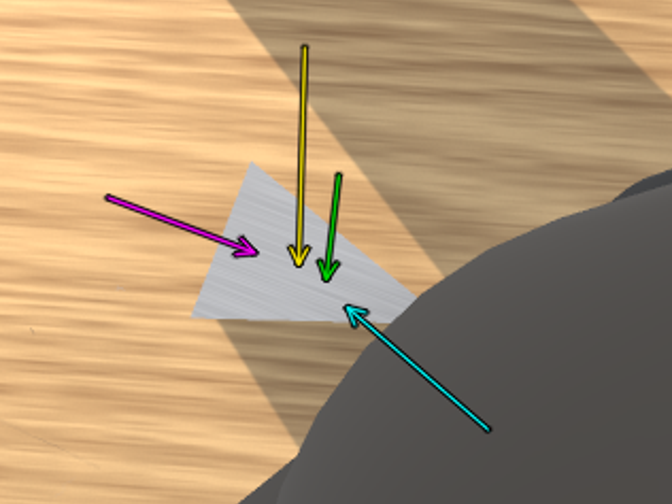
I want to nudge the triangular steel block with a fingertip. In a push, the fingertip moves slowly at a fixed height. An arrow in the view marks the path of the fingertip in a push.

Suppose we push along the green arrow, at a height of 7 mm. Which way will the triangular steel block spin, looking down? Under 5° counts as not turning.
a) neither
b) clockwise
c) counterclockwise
b
